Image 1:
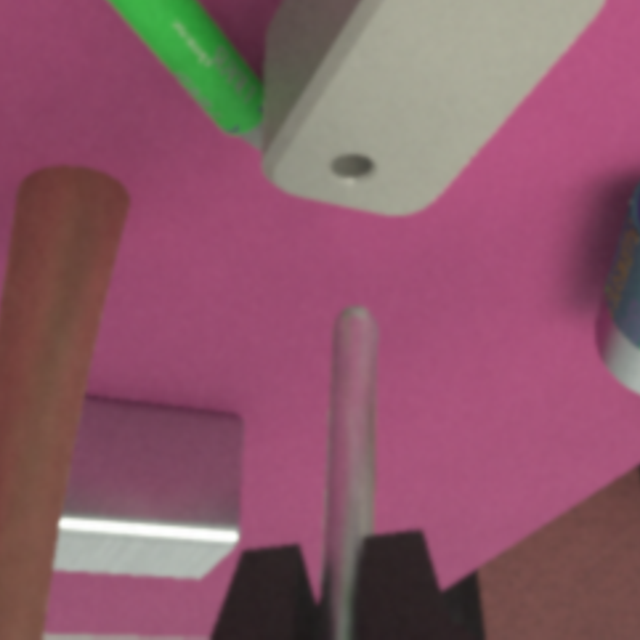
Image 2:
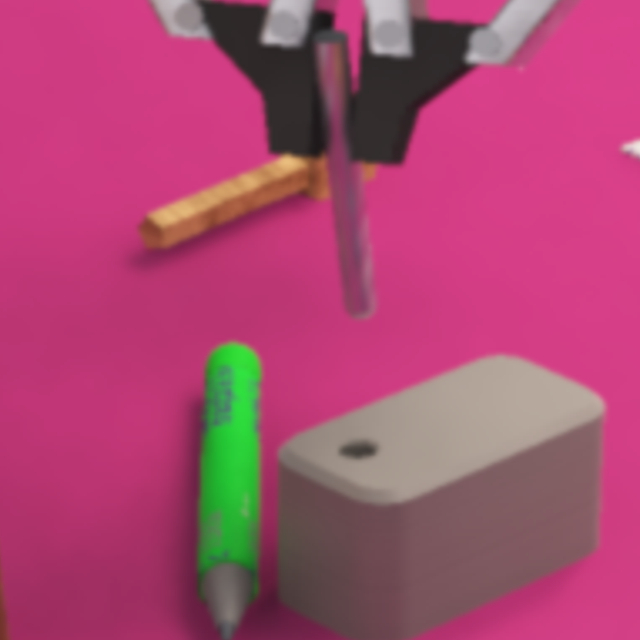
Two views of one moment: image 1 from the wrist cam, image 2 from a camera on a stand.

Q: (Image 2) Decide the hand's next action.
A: Tilt the held workpiece's tail end 6° right and 3° away from the camera, pivoting on its tip. Shift the held workpiece 2.2 mm toward the camera. Then push it straight in.
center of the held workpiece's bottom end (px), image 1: [356, 307]
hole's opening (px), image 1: [351, 169]
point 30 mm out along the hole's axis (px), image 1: [362, 377]
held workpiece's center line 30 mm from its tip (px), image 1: [346, 593]
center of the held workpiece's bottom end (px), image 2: [361, 317]
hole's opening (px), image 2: [357, 448]
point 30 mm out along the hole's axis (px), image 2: [359, 278]
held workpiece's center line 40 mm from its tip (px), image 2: [336, 90]
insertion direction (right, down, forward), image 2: [-0.03, 0.92, 0.39]
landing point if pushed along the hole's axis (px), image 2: [360, 442]
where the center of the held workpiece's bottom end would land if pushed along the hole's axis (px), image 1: [348, 160]

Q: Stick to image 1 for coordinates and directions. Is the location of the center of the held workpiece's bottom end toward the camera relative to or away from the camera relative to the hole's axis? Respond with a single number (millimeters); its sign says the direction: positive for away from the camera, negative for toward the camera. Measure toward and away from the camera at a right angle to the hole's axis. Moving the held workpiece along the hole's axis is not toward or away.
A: -2.3

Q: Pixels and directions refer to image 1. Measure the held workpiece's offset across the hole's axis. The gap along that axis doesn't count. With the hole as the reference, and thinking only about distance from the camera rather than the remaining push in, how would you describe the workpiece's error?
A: Closer to the camera than the target
